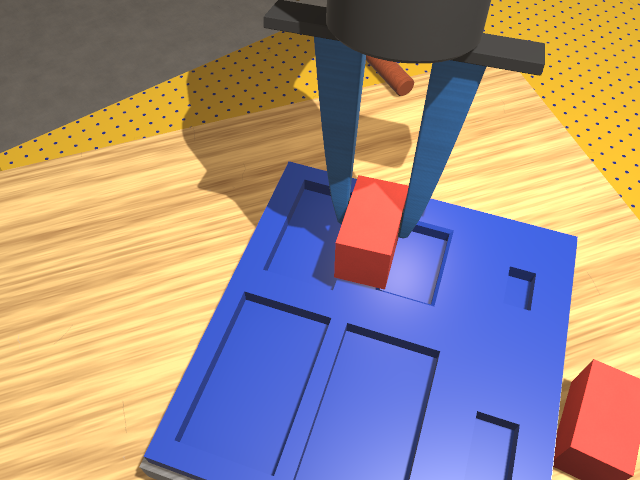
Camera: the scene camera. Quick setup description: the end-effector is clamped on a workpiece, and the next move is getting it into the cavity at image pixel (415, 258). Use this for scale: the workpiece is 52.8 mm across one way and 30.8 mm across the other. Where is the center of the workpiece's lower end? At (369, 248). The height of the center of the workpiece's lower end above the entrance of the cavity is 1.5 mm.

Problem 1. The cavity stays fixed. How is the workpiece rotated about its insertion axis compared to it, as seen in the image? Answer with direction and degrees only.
counterclockwise 3 degrees

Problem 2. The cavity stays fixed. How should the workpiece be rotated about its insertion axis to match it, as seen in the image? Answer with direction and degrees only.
clockwise 3 degrees

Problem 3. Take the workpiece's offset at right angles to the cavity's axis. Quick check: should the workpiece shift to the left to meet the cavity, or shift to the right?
It should shift to the right.

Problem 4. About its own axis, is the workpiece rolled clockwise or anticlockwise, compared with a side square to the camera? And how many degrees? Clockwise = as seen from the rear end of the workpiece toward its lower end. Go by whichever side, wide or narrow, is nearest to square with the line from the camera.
clockwise, 8°

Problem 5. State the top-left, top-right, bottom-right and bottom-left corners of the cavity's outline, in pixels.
(401, 218), (450, 231), (431, 302), (379, 287)

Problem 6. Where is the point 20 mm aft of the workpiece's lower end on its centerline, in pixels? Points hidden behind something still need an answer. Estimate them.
(371, 228)

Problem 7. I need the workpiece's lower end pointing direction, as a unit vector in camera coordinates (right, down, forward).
[0.00, 0.60, 0.80]

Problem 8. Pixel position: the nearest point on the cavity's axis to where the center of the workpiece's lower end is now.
(416, 257)
